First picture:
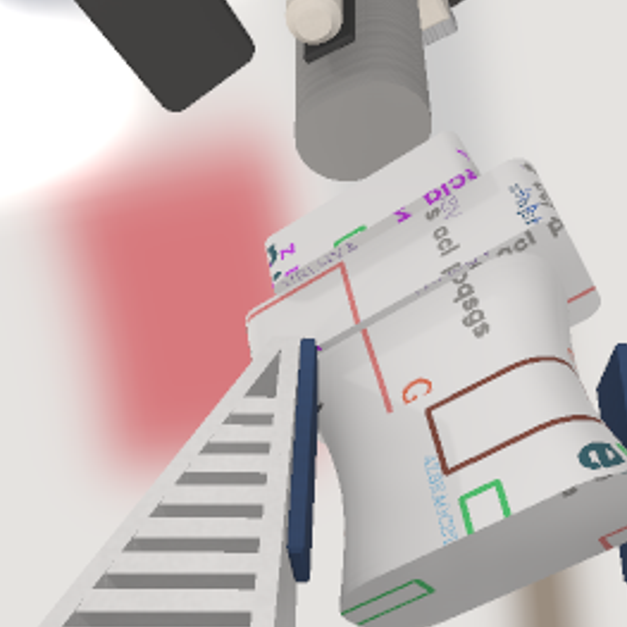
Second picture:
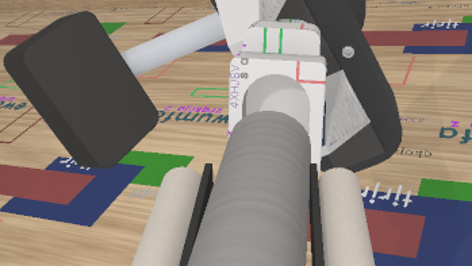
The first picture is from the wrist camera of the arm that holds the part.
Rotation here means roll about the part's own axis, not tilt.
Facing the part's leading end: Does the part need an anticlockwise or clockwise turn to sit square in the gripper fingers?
Anticlockwise
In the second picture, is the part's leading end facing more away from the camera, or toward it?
Toward
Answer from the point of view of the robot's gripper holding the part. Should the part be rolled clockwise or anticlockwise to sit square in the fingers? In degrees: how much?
30° clockwise
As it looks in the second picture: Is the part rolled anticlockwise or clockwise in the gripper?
Clockwise
